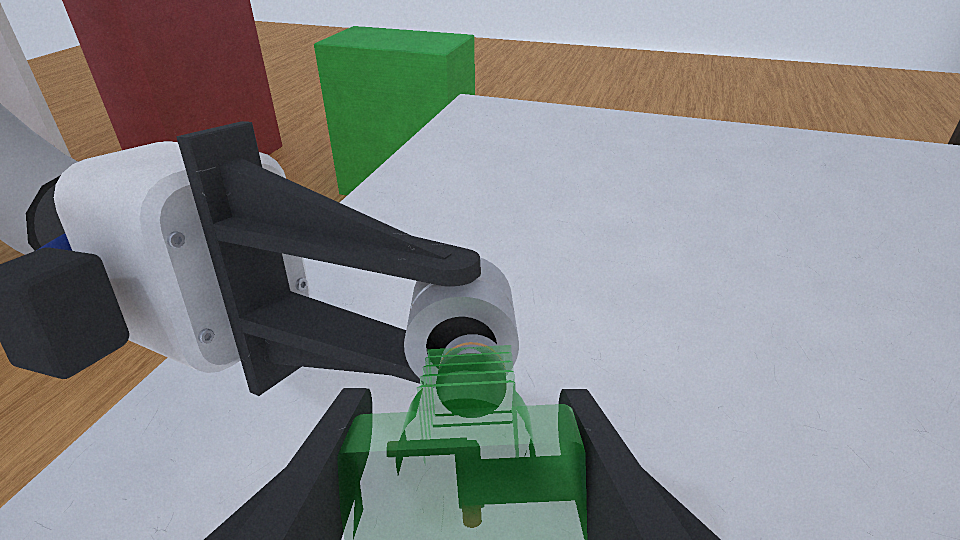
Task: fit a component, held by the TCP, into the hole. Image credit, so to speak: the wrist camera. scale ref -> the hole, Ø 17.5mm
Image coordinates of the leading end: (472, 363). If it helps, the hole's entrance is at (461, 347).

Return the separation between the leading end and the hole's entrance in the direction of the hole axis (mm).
5.6

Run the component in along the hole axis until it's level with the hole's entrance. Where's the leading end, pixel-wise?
(472, 350)

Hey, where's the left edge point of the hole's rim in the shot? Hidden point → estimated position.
(426, 347)

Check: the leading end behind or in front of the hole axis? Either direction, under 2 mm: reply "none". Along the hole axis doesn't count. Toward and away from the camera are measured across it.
none

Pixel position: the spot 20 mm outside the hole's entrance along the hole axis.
(461, 399)

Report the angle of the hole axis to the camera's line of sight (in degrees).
33.2

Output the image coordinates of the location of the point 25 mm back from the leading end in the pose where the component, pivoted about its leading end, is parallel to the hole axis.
(474, 436)

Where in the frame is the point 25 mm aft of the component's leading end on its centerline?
(469, 414)

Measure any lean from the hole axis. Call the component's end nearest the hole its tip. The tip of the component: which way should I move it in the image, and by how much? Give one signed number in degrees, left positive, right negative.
2.2°

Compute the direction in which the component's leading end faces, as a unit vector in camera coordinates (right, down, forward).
[0.02, -0.23, 0.97]

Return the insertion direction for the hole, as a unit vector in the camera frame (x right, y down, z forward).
[-0.02, -0.43, 0.90]

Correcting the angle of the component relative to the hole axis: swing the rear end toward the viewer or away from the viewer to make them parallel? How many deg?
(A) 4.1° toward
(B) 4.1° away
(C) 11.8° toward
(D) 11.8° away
D
